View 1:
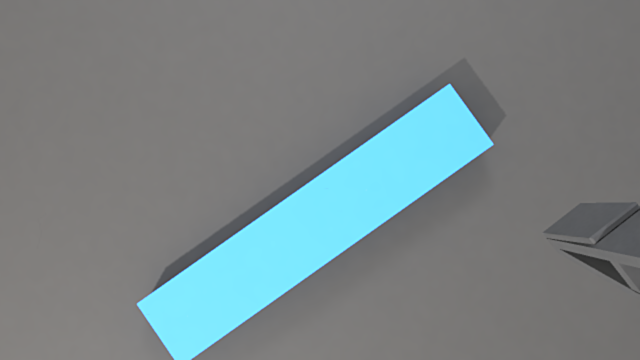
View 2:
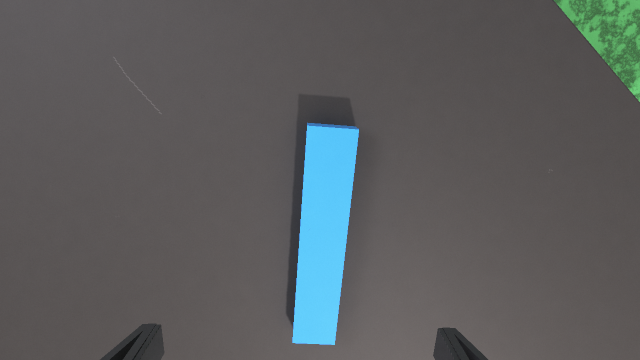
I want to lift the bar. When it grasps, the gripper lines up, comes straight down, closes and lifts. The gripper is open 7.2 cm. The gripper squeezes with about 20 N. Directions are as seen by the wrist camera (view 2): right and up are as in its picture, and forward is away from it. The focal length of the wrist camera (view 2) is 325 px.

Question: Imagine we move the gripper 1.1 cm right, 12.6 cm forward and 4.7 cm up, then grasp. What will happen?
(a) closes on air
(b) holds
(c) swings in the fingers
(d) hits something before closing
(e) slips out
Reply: b

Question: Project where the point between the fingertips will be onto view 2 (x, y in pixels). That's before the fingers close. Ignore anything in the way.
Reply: [329, 172]

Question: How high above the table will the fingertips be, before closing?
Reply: 0.7 cm

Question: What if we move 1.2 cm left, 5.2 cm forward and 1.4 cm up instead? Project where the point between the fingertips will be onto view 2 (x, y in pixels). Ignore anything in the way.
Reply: [280, 247]

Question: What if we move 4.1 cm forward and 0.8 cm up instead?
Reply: [306, 267]

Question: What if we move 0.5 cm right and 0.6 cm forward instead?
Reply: [320, 329]

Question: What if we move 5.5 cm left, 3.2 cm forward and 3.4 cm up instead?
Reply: [155, 203]

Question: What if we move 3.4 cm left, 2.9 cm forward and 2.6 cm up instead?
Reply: [208, 225]

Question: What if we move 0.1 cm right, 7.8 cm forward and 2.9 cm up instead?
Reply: [312, 206]

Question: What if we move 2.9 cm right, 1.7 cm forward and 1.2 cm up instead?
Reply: [395, 275]
